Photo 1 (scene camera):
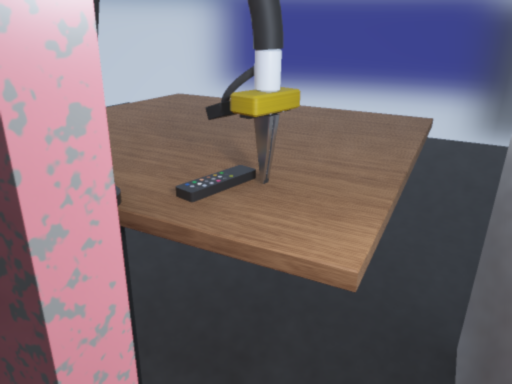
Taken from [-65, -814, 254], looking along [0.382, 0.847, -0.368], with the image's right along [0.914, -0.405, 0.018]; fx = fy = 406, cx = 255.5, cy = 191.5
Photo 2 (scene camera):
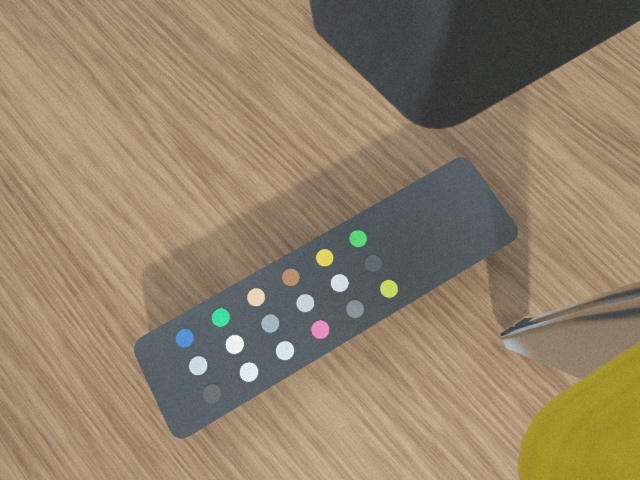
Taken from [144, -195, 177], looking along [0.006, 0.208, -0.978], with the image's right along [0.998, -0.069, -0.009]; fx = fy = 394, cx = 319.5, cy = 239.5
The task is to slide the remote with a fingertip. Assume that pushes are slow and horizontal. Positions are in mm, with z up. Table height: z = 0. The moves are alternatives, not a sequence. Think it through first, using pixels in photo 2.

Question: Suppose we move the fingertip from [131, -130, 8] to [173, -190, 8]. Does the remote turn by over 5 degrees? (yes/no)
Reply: Center of mass: [330, 289]
Path: [283, 179] to [390, 307]
Looking along the push, its line passes 15 mm left of the center of mass.
Pushing on the left turns it clockwise.
Answer: yes

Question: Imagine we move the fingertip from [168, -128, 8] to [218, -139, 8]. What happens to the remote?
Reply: Center of mass: [330, 289]
Path: [363, 168] to [478, 184]
Looking along the push, its line passes 57 mm left of the center of mass.
Pushing on the left turns it clockwise.
Answer: It slides, and turns clockwise by about 10° (seen from above).
